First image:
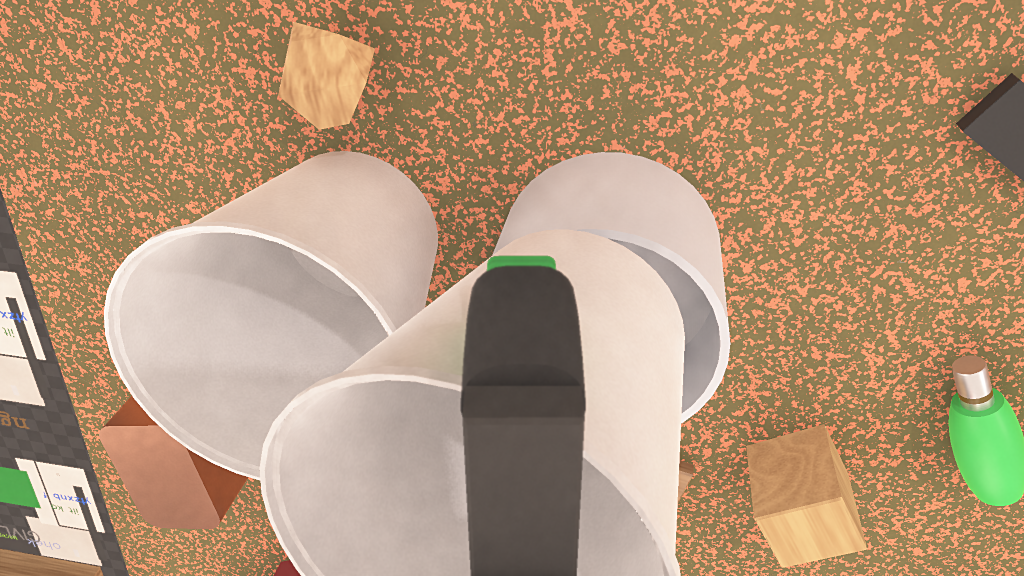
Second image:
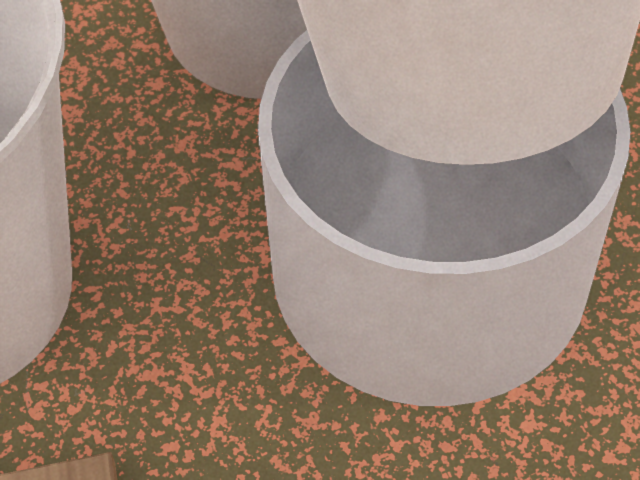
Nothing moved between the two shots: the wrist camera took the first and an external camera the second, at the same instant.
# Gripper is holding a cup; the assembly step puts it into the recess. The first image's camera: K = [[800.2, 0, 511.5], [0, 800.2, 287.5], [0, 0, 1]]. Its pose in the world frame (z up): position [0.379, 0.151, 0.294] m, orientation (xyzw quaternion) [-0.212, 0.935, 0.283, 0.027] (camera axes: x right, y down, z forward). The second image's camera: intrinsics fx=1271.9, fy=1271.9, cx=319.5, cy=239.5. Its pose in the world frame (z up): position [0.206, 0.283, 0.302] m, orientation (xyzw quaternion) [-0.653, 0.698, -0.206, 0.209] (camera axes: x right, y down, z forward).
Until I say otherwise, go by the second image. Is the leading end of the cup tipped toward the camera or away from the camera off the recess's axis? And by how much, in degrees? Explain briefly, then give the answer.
If it were straight, the cup would be seen about 42° from end-on
It's seen about 51° from end-on
Its back end leans 51 - 42 = 9° away from the camera, so its leading end points toward the camera
So: Toward, 9 deg
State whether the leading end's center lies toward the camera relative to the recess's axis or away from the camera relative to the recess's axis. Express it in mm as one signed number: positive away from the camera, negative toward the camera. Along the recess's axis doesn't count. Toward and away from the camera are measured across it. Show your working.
The second image: leading end at (472, 62), recess at (442, 118)
The first image: leading end at (575, 326), recess at (596, 344)
Let g be the gap along the axis, d the offset away from the second image's camera, and s the offset to the right in the second image
s ≈ 4.0 mm
In the second image it looks 9.8 mm out along the axis: 0.64 g + 0.77 d - 0.01 s = 9.8
In the first image it looks -3.3 mm out along the axis: 0.58 g - 0.41 d - 0.7 s = -3.3
Solving: g = 5.1 mm, d = 8.5 mm
So: 8.5
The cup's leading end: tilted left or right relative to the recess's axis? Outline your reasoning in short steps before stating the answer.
Leading end at (472, 62)
10 mm back along its center line: (471, 14)
If it were straight, that would be at (477, 20)
The difference has a component of 6.5 px left
At about 6.2 px/mm, that's 6.5 / 6.2 = 1.0 mm
Its back end leans asin(1.0 / 10) = 6° that way, so its leading end points right
So: Right
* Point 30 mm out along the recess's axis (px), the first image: (584, 427)
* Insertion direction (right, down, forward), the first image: [0.17, -0.52, 0.84]
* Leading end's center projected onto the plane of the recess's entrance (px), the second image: (470, 82)
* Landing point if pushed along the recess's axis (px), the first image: (577, 314)
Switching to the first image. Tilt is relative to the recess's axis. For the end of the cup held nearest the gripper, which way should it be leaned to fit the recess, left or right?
right
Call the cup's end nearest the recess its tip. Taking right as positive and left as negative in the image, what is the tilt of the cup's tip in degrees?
10°
